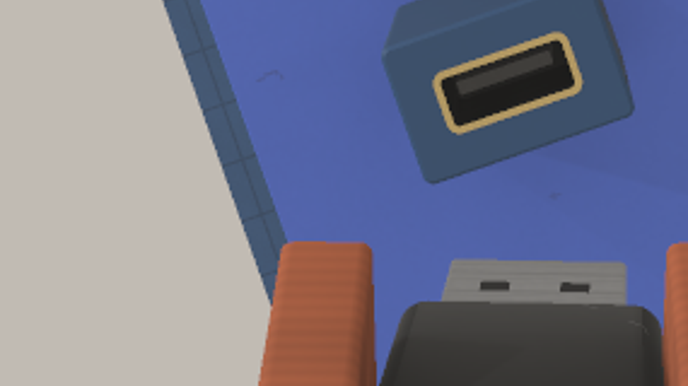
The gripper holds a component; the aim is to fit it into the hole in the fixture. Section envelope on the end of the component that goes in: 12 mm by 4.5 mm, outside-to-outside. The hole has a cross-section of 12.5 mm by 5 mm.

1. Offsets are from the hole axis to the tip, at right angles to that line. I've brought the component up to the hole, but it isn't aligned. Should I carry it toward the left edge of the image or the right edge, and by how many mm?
The left edge, 2.6 mm

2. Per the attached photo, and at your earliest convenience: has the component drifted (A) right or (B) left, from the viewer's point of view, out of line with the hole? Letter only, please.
A

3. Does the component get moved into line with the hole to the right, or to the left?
left

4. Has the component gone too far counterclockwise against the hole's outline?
No

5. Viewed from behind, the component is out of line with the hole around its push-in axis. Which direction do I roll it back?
Counterclockwise

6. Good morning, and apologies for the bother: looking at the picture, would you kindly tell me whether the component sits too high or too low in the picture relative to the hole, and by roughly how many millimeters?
Too low, by 1.8 mm

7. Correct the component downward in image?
No

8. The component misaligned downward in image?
Yes

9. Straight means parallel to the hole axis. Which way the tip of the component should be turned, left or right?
It should be turned to the left.

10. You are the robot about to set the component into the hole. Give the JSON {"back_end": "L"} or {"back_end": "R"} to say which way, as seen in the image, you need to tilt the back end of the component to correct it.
{"back_end": "R"}
